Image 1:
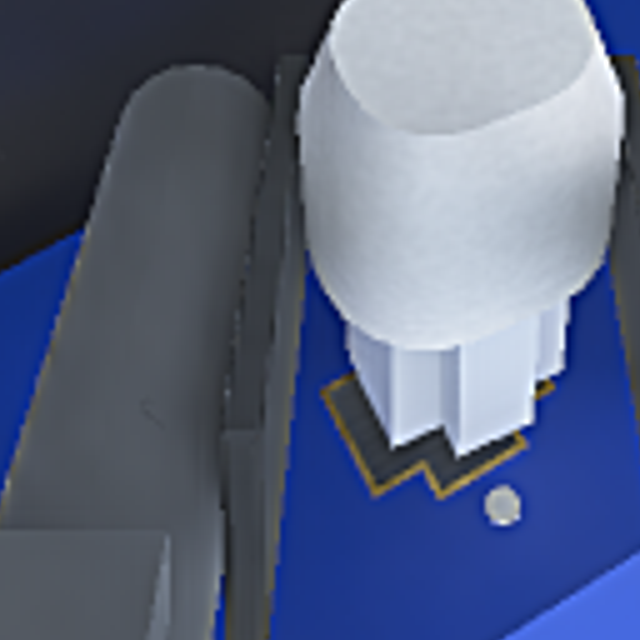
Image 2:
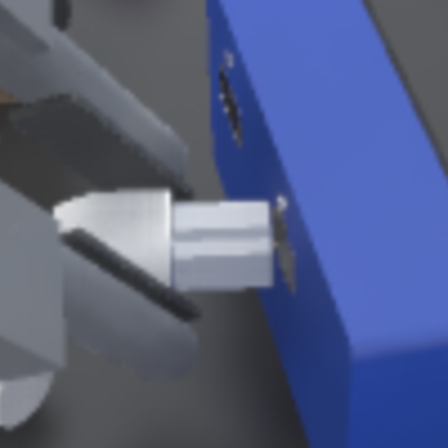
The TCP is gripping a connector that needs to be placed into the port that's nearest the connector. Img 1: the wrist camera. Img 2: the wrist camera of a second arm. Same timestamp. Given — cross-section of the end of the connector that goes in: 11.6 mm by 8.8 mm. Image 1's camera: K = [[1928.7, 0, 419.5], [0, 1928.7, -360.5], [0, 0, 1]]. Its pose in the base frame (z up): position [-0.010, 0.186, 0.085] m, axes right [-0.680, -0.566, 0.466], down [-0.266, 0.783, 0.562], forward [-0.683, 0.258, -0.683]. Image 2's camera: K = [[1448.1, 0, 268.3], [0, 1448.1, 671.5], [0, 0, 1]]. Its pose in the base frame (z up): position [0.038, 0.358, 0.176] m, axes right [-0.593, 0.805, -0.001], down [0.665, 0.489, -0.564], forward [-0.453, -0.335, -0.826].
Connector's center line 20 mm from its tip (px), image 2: (139, 248)
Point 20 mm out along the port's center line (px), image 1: (384, 230)
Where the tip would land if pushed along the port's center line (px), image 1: (458, 376)
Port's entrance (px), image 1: (436, 389)
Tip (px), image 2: (270, 243)
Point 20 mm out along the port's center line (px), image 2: (153, 269)
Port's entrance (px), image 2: (282, 248)
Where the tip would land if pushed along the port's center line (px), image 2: (280, 242)
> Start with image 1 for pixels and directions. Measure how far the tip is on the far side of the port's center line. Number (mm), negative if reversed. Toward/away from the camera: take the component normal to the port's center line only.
0.3
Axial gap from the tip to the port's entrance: 1.5 mm
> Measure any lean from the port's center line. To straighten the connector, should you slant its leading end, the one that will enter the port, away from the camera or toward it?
away
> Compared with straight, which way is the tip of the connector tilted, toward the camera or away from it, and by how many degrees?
Toward the camera, 1.8°
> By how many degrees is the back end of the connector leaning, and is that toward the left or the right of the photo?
9.5°, toward the right.
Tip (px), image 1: (455, 365)
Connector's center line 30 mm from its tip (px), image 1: (461, 63)
